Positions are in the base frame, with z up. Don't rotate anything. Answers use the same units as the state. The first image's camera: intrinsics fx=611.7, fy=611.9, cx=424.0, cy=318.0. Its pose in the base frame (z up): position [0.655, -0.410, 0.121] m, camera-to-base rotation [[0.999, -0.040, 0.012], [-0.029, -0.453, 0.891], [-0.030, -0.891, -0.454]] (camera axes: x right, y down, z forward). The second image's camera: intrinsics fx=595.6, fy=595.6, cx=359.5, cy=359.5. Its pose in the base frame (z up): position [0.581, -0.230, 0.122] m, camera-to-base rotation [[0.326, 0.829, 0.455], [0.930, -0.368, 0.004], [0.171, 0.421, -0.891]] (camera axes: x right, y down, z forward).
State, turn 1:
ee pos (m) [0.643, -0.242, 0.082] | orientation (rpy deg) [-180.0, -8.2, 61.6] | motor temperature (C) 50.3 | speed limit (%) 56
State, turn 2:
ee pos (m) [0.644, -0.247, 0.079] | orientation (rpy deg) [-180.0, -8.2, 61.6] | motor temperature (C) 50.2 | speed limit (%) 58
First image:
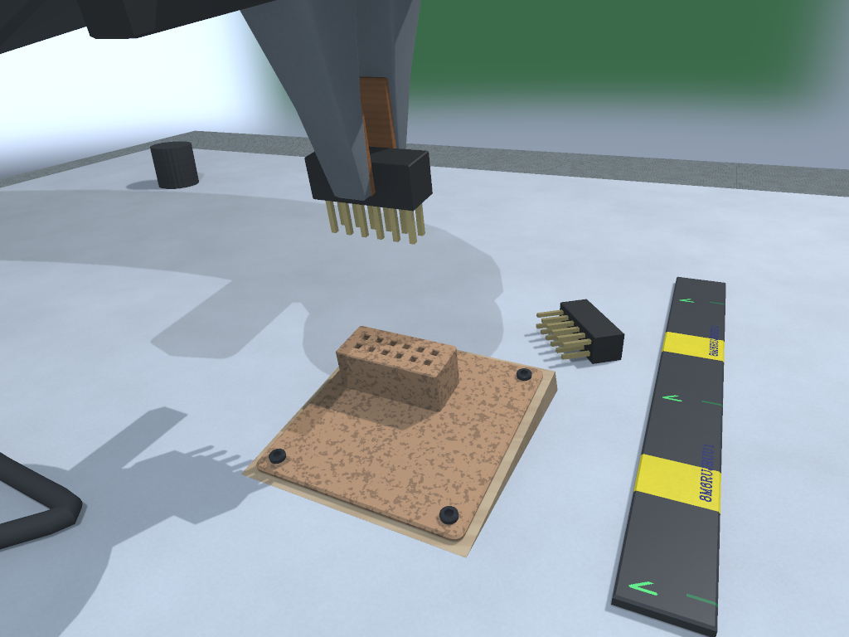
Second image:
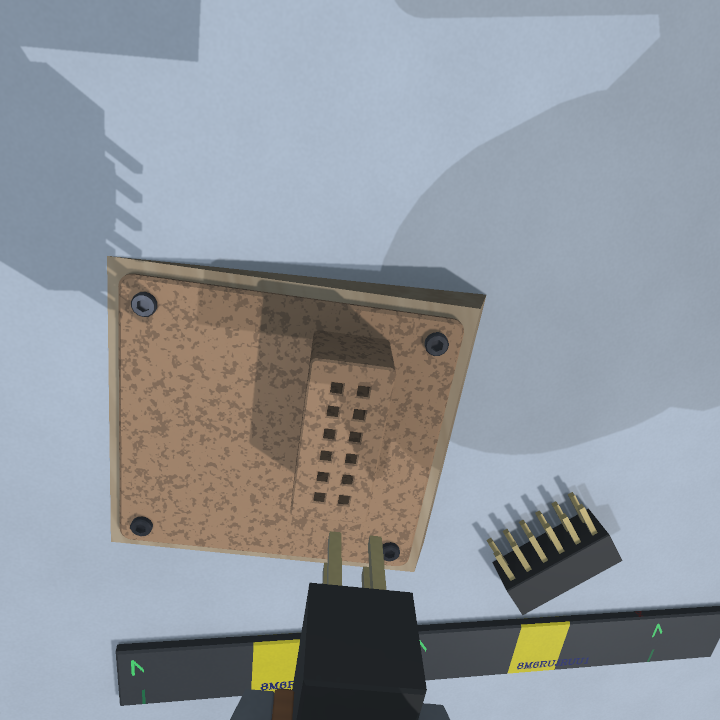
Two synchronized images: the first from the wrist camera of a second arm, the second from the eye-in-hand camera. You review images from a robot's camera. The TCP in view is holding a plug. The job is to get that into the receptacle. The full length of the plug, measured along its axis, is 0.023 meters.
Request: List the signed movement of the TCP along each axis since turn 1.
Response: [0.001, -0.005, -0.003]
